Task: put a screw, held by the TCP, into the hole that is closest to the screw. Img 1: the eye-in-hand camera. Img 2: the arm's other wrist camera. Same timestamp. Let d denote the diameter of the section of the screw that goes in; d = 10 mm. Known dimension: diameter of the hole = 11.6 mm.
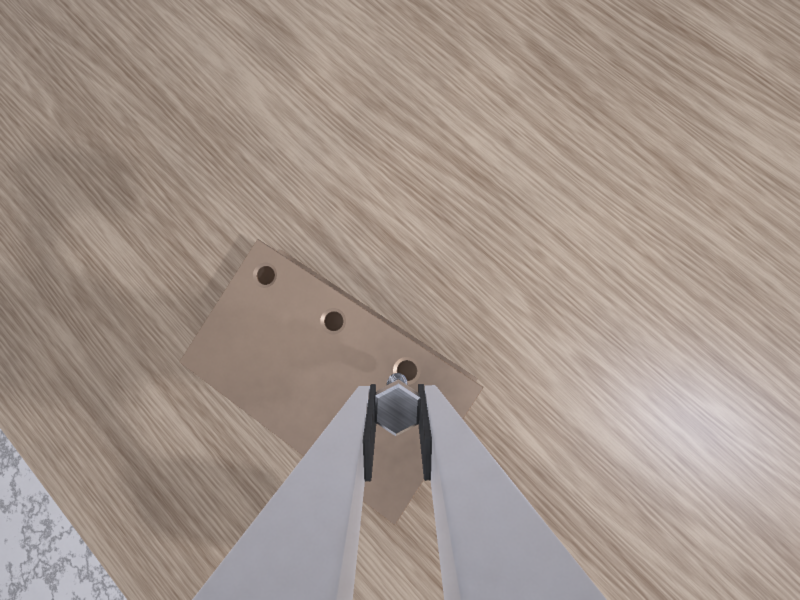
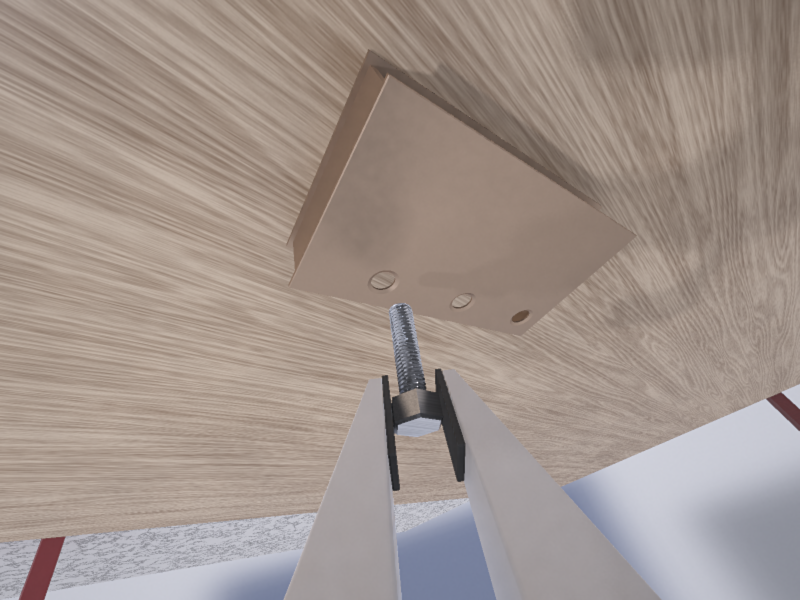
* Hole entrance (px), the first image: (406, 370)
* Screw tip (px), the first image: (397, 382)
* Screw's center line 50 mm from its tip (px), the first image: (397, 410)
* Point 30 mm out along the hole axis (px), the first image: (400, 379)
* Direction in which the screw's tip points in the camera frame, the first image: [-0.01, 0.06, 1.00]
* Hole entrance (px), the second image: (383, 282)
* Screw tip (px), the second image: (400, 310)
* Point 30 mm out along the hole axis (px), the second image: (399, 333)
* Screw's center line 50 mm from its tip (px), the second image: (418, 426)
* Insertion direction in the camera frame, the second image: [-0.25, -0.72, 0.65]
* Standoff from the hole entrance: 20.6 mm
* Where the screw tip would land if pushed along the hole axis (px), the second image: (389, 276)
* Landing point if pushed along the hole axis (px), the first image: (401, 376)
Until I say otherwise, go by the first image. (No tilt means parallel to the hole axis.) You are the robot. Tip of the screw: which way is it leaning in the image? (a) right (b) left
b
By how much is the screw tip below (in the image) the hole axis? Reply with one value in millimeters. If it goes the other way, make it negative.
3.0
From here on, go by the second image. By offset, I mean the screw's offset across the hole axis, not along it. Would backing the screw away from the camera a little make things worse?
No
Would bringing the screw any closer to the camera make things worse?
Yes
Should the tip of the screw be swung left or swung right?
It should be swung left.
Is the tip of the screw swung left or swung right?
It's swung right.
